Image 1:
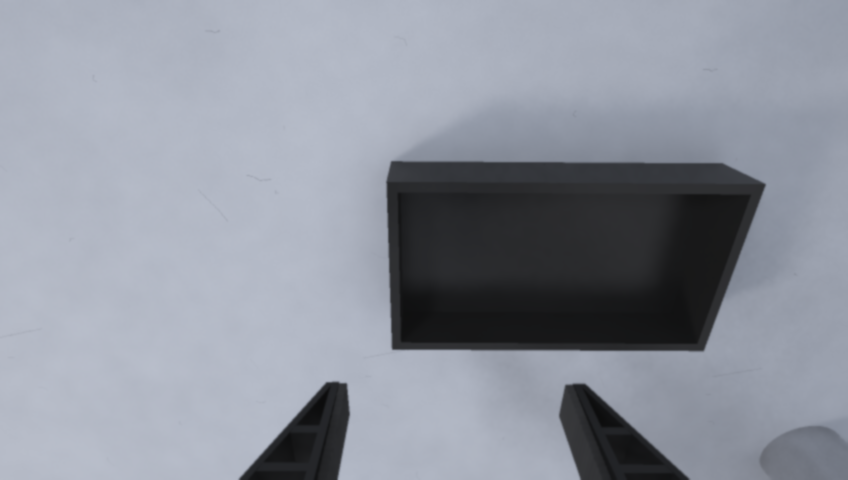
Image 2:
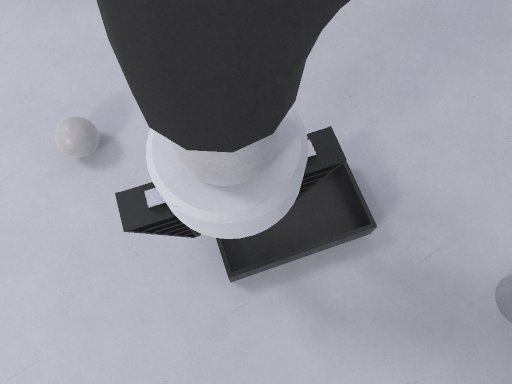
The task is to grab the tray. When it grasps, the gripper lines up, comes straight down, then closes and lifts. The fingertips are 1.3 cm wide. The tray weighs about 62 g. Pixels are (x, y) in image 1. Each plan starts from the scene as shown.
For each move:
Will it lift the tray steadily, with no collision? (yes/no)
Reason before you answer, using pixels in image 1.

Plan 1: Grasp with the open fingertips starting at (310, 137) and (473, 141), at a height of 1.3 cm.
Way in: clear.
Between the pads: nothing. They close 0.5 cm to the side of it.
Answer: no

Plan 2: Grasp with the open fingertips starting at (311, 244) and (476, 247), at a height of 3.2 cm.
Way in: clear.
Between the pads: nothing. They close 0.6 cm short of it.
Answer: no
